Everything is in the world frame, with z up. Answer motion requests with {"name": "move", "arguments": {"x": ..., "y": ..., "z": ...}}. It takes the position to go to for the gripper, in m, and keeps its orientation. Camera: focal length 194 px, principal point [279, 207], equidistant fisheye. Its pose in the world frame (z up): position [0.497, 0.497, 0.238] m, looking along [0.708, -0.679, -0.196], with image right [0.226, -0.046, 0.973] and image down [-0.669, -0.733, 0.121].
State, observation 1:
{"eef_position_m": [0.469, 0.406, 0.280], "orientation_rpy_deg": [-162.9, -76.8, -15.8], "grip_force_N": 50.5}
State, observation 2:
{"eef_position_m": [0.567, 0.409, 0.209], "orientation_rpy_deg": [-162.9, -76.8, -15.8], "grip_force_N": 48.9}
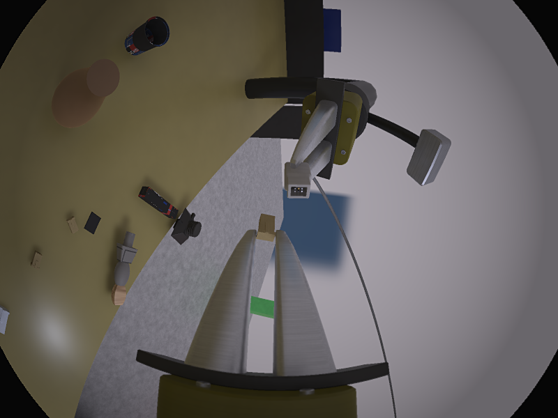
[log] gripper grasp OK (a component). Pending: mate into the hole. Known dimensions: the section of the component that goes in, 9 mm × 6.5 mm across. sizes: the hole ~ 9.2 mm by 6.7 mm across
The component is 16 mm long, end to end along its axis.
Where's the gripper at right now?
[0.567, 0.409, 0.209]
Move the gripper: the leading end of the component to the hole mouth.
{"name": "move", "arguments": {"x": 0.572, "y": 0.430, "z": 0.229}}
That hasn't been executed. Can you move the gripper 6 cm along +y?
{"name": "move", "arguments": {"x": 0.567, "y": 0.469, "z": 0.209}}
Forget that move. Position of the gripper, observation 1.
[0.469, 0.406, 0.280]
